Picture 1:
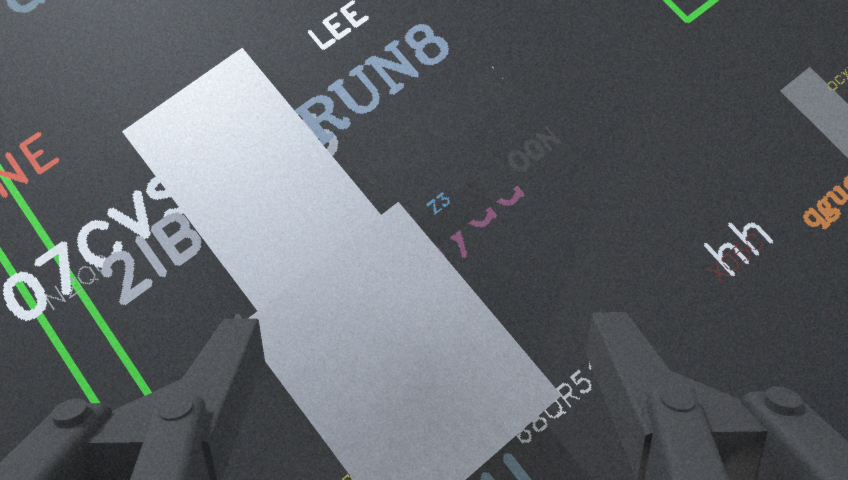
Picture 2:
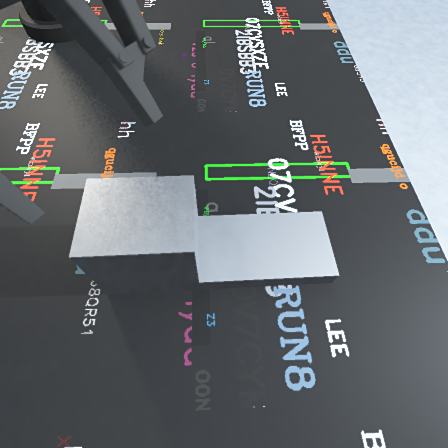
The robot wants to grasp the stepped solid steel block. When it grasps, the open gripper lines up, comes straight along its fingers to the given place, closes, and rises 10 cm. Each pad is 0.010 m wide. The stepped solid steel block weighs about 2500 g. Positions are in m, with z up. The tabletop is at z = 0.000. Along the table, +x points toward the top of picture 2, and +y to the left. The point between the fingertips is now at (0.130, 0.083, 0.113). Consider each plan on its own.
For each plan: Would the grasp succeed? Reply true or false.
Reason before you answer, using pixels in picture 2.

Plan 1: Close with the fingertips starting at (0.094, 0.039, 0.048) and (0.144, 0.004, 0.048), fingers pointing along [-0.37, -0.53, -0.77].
Open fingertips: (205, 293) and (261, 218)
Their height above the table: 0.048 m
Way in: clear.
The fingers overlap it by 0.026 m from their tips.
They meet a corner or a slope.
That's too steep for friction to hold.
Answer: false

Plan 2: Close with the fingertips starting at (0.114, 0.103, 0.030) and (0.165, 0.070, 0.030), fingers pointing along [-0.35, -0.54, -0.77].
Open fingertips: (106, 271) and (166, 206)
Their height above the table: 0.030 m
Way in: a finger hits the stepped solid steel block at (83, 251).
Answer: false
